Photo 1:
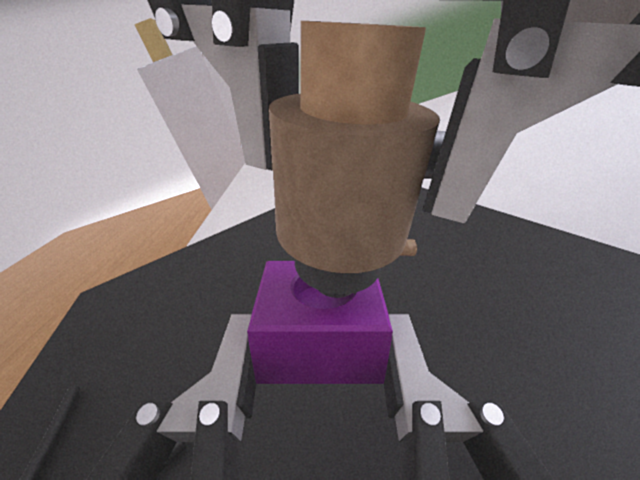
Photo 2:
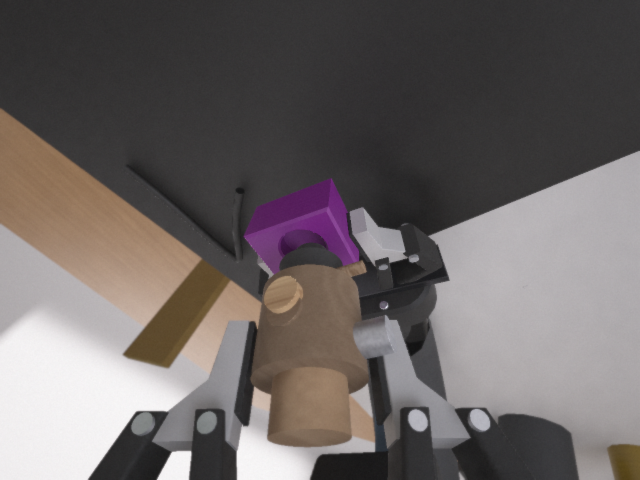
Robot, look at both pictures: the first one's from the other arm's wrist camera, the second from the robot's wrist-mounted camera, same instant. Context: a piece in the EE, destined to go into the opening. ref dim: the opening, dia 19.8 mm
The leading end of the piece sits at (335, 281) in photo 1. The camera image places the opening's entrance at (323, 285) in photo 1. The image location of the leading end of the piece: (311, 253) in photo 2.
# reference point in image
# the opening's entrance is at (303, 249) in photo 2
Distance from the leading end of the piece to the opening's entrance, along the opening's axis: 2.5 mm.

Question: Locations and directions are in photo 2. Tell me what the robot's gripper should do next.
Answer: Tilt the piece's back end 6° to the left and 5° nearer to the camera, pivoting on its tip. Shift the piece 3.7 mm to the left and 0.8 mm further from the camera. Then guide it straight in.
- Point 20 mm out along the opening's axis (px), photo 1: (324, 229)
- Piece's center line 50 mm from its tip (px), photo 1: (353, 111)
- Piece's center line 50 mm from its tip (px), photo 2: (310, 380)
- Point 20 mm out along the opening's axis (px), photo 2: (296, 285)
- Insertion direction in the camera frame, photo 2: [0.08, -0.64, 0.76]
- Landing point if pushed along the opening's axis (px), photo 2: (312, 249)
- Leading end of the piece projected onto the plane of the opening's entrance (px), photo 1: (335, 288)
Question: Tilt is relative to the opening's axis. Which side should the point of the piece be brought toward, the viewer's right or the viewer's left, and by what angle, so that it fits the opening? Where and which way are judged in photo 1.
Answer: The viewer's right, 3°
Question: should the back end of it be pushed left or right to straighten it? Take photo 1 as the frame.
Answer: left
